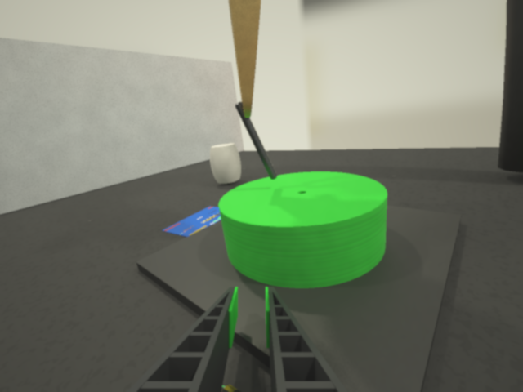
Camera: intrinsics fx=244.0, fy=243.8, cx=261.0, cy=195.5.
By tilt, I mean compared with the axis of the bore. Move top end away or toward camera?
away
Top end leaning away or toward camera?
toward
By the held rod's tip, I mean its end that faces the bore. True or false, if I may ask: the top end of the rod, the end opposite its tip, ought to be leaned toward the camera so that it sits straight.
False
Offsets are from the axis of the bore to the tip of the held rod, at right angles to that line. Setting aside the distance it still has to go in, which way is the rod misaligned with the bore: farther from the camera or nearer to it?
Farther
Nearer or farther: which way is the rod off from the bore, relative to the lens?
Farther
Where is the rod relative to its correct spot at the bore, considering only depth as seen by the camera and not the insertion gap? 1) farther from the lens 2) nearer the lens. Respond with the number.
1
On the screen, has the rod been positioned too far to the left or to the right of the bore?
It has been positioned too far to the left.
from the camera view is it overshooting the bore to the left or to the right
to the left
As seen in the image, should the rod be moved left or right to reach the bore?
Right
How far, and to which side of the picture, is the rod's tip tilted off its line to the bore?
19° to the right
